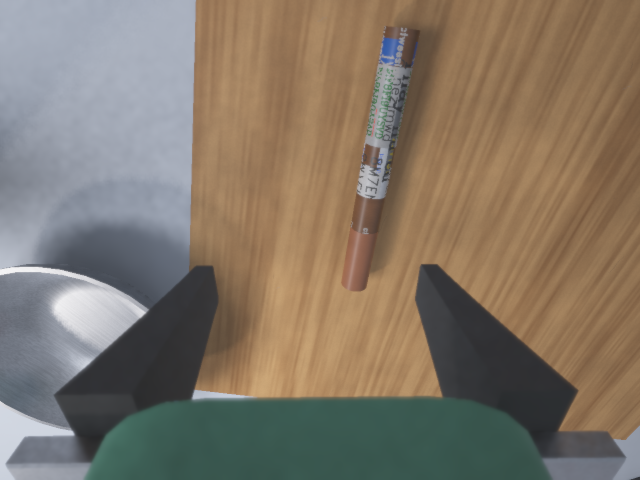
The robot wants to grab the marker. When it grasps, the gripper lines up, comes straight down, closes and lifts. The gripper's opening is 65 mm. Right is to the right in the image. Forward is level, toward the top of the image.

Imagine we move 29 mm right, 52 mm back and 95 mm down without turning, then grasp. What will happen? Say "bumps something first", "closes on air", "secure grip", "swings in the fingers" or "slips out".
secure grip

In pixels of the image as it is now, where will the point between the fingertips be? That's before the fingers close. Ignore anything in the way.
(364, 260)

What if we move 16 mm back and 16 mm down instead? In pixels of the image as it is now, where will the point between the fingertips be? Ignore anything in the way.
(317, 292)

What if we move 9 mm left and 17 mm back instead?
(291, 322)

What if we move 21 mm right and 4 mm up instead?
(383, 288)
